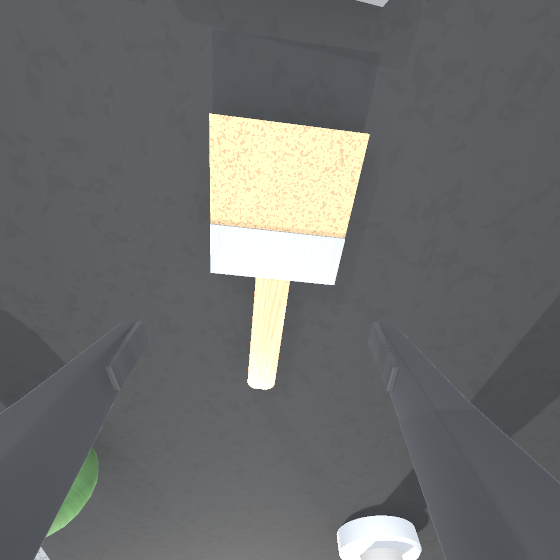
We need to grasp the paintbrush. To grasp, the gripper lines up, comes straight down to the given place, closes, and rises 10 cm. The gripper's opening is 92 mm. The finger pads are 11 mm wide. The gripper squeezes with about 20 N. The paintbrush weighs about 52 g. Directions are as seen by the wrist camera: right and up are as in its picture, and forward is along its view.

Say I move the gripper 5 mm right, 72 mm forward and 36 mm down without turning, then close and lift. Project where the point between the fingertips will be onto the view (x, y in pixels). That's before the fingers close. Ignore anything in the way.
(273, 366)

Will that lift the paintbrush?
Yes.

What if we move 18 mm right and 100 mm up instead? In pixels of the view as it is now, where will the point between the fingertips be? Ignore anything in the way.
(301, 89)

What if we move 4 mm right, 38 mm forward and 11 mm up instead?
(270, 298)
